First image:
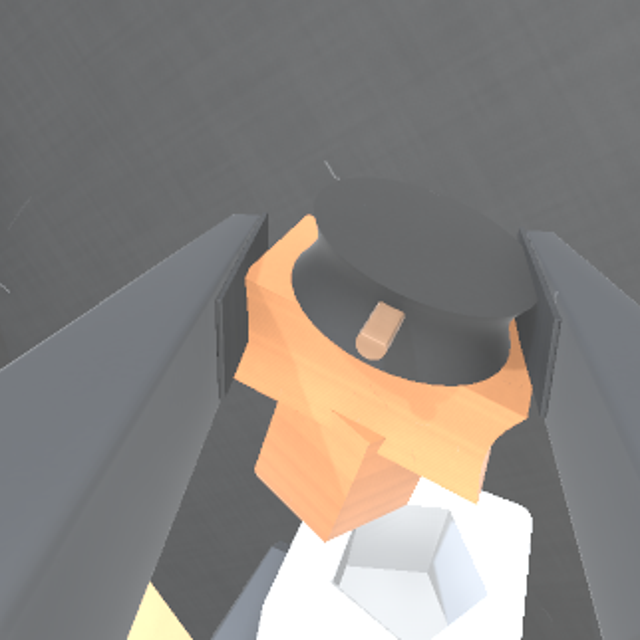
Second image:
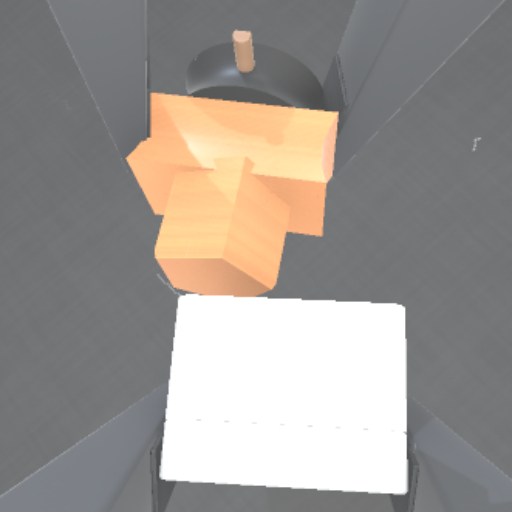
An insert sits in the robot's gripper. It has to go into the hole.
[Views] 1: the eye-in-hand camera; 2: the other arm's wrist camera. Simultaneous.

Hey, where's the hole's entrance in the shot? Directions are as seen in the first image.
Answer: (411, 559)

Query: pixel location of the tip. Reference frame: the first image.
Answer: (331, 471)

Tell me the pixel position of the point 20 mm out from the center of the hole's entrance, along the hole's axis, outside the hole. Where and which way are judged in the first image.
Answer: (435, 483)

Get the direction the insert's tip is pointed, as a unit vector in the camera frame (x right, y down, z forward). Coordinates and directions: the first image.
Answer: [-0.32, 0.86, 0.40]

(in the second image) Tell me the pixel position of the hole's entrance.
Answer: (289, 329)

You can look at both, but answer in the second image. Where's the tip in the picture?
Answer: (212, 280)

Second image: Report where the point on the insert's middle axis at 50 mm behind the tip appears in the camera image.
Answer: (253, 103)

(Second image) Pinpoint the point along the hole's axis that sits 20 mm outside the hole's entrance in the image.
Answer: (293, 245)

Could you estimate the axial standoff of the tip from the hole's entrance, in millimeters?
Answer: 11 mm

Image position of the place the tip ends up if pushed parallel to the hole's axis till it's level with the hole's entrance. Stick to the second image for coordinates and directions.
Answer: (207, 328)

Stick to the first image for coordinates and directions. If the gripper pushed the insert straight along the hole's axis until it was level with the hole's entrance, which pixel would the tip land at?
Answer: (322, 512)

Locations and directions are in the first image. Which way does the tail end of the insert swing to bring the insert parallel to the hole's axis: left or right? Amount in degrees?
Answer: left, 7°

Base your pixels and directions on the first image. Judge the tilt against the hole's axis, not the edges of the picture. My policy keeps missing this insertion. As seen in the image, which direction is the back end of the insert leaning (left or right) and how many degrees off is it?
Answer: Right, 7 degrees

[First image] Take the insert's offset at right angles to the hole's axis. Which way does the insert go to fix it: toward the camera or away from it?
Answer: Toward the camera, 3 mm.

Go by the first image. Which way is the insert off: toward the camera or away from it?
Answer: Away from the camera, 3 mm.

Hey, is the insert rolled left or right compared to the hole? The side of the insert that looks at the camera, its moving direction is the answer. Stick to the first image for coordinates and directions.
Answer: left

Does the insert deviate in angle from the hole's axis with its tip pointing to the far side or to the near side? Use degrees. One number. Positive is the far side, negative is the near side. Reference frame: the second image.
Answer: -1
